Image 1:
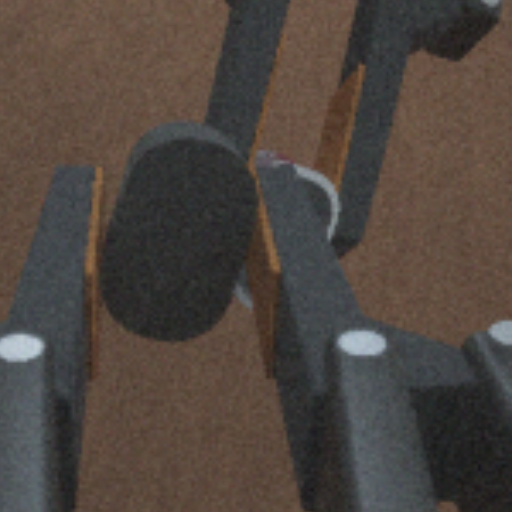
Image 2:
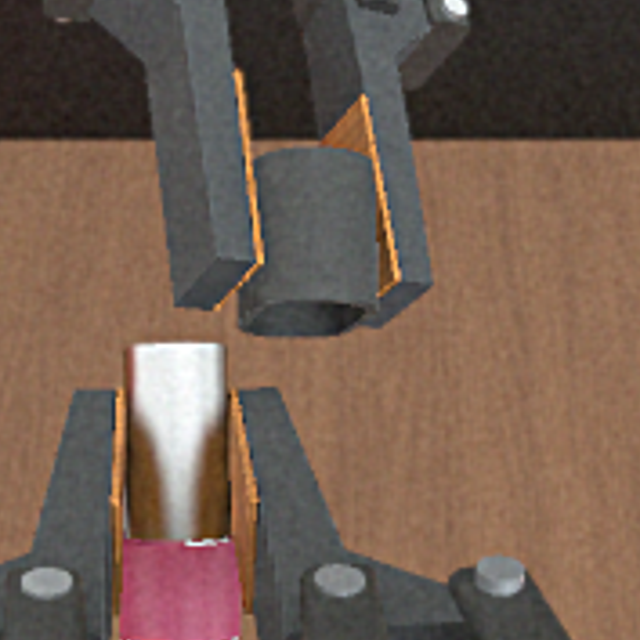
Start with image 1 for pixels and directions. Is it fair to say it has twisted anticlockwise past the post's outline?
Yes
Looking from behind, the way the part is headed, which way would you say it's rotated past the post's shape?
Counterclockwise.
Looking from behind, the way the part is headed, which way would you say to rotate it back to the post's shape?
Clockwise.
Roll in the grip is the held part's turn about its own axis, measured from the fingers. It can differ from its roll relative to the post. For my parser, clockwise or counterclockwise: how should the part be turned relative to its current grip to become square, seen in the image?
counterclockwise
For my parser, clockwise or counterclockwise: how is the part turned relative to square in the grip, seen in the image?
clockwise
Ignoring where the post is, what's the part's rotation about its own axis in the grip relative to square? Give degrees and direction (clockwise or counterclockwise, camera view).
16° clockwise
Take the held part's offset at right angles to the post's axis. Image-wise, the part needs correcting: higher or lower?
Lower
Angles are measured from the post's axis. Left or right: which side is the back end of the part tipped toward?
Left
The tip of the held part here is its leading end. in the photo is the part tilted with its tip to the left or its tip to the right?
right
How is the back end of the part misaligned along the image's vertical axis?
Tilted down
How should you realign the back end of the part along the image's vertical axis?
Tilt it up
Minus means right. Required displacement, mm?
-17 mm
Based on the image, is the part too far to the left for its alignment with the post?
Yes
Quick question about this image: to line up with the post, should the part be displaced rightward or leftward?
It should be displaced rightward.
